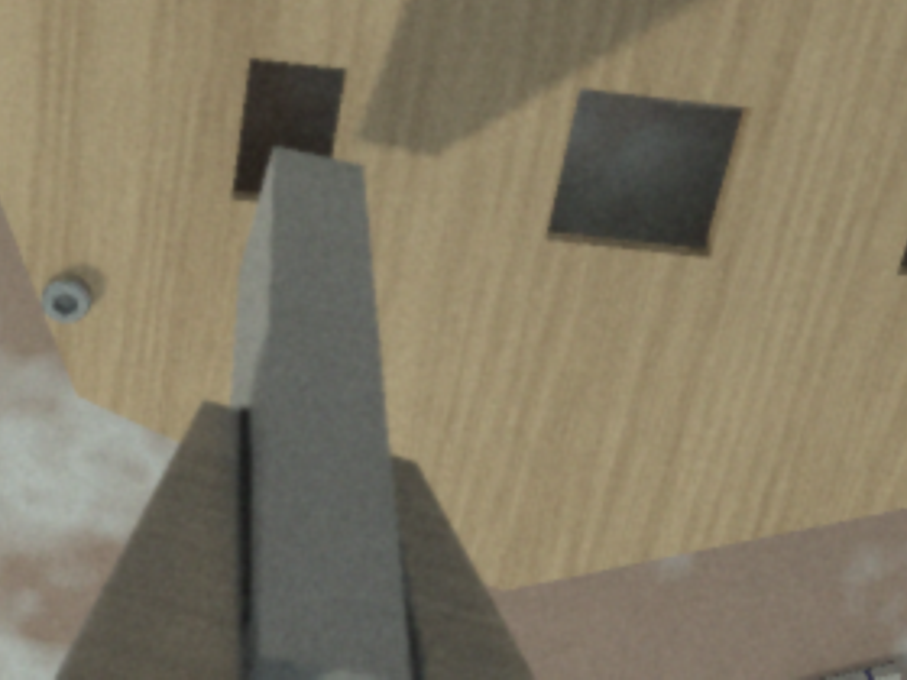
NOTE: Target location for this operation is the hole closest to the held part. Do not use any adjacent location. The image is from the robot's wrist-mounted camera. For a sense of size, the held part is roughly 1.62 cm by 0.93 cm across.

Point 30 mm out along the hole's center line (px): (298, 306)
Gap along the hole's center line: 11 mm
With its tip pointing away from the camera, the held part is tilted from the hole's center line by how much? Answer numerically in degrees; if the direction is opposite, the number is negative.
-5
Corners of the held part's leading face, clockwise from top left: (273, 146), (363, 165), (324, 288), (239, 270)
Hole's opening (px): (288, 135)
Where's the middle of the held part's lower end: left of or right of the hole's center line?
Right
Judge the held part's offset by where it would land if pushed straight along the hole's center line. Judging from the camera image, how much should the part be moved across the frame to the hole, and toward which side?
1 mm toward the left
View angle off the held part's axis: 38°
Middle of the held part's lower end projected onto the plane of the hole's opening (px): (296, 162)
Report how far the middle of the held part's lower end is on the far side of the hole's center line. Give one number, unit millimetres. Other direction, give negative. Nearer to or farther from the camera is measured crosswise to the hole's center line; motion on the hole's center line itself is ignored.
3
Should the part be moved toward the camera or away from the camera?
toward the camera
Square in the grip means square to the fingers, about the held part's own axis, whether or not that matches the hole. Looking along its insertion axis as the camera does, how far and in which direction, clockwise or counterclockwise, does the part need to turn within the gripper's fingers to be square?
It needs to turn 7° clockwise in the fingers.
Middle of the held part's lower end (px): (299, 219)
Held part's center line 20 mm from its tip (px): (300, 366)
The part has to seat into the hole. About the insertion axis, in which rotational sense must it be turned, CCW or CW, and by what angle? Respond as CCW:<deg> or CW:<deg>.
CCW:6
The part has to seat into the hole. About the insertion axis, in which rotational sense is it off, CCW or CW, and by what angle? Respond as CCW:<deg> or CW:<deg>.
CW:6
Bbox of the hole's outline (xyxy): [231, 57, 348, 209]
